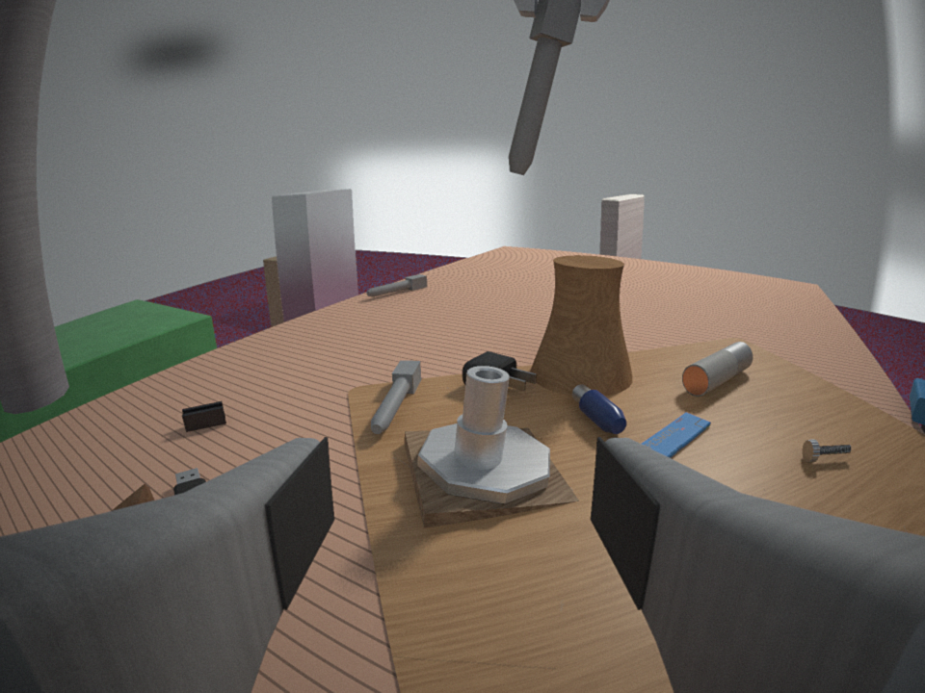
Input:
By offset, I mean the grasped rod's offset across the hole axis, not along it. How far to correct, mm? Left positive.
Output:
2.1 mm
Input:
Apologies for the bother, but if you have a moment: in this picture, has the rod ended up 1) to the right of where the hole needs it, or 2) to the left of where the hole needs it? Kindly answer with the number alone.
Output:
1
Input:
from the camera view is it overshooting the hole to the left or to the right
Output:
to the right
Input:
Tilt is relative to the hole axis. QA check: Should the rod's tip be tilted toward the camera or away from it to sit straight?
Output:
The tip should be tilted 2.7° toward the camera.
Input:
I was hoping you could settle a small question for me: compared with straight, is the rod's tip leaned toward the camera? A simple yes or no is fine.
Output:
No
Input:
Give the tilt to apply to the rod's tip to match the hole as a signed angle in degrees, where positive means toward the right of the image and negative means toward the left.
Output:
+8.0°
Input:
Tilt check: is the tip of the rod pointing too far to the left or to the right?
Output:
left
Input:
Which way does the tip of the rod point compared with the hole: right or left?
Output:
Left
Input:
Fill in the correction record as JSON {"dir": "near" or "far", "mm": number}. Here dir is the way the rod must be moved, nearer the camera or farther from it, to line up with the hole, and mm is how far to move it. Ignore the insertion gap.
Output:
{"dir": "near", "mm": 10.5}
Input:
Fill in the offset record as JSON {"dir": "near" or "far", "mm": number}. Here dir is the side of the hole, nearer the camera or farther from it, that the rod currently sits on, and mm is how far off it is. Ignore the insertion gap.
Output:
{"dir": "far", "mm": 10.5}
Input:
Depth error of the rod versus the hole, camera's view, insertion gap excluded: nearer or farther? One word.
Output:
farther
